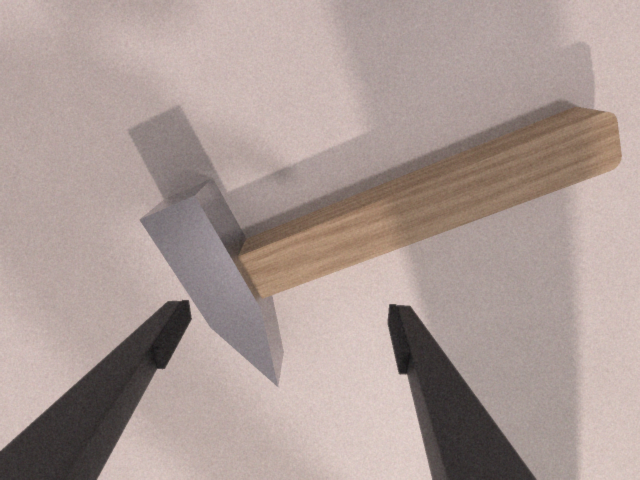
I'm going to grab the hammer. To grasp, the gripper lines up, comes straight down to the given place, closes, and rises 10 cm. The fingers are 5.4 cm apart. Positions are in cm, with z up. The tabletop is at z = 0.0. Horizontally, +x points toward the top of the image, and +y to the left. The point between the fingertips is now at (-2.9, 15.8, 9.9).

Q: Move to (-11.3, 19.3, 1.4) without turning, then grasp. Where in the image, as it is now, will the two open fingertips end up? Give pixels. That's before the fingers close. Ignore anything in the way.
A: (197, 348) and (294, 350)

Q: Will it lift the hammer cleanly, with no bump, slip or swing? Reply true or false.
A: false

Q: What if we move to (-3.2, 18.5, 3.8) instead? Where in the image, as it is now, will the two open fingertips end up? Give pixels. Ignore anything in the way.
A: (174, 231) and (302, 234)

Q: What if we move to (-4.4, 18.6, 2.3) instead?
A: (187, 242) and (302, 244)

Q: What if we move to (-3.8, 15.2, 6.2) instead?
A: (241, 272) and (388, 275)

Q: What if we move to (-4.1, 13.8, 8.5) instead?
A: (271, 315) and (442, 318)

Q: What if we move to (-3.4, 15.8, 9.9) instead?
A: (193, 321) and (386, 325)
